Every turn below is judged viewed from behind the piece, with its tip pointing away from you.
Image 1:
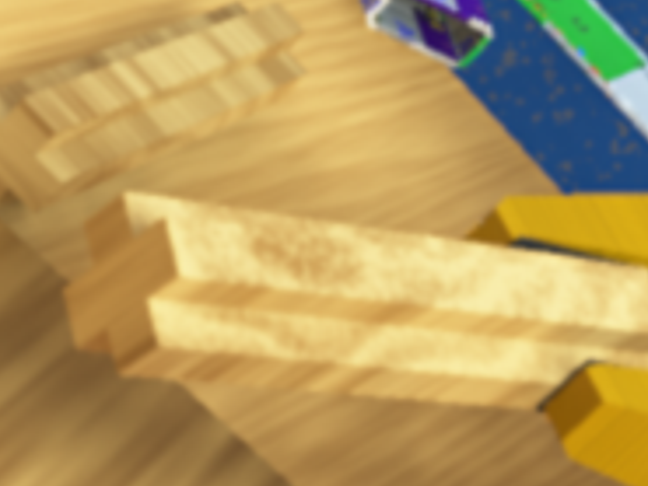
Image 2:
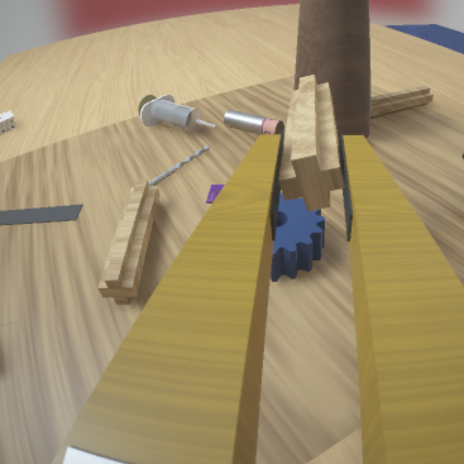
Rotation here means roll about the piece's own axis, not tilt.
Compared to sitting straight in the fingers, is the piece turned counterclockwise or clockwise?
counterclockwise
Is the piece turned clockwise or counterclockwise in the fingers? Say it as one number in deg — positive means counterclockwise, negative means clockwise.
+15
